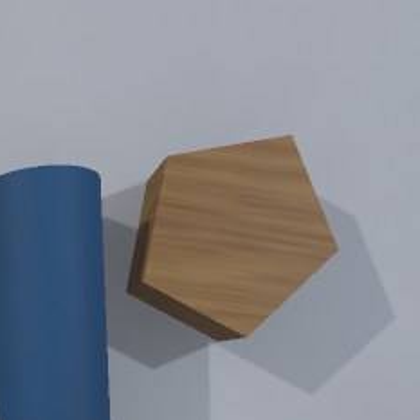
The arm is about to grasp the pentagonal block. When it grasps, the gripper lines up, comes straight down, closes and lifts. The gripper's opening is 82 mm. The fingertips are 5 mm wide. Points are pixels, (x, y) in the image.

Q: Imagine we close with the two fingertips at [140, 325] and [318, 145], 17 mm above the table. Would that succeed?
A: Yes.
